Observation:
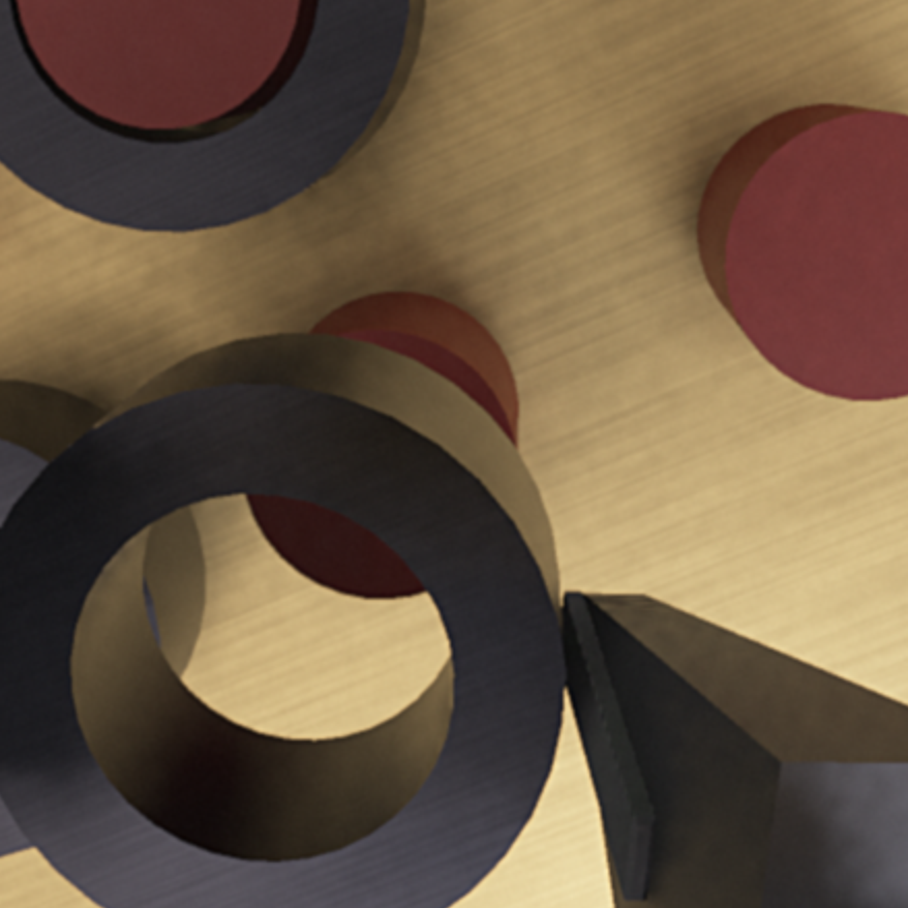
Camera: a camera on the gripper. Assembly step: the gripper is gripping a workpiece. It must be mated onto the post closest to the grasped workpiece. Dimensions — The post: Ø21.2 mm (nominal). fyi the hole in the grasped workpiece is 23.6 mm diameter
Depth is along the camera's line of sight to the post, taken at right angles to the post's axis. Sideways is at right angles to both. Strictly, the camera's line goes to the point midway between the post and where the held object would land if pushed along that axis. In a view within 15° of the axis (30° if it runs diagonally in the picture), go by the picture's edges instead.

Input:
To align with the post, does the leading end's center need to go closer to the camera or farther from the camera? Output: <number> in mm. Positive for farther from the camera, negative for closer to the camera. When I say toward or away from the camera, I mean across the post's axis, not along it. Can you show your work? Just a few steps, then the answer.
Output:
Leading end at (302, 584), post at (378, 466)
Gap along the axis ≈ 8.4 mm
Pushed straight on, it lands at (316, 552)
Its miss has a component of 102.2 px farther from the camera
Scale that way ≈ 12.55 px/mm
Offset = 102.2 / 12.55 = 8.1 mm
Final answer: -8.1

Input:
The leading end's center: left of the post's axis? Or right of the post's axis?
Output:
left
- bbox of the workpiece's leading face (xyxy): [53, 332, 559, 824]
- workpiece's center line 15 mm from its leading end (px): (272, 653)
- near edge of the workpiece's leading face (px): (395, 351)
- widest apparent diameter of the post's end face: 277 px
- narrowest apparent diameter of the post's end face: 267 px
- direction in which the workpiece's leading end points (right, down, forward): [0.09, -0.18, 0.98]
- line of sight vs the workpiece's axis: 19 deg
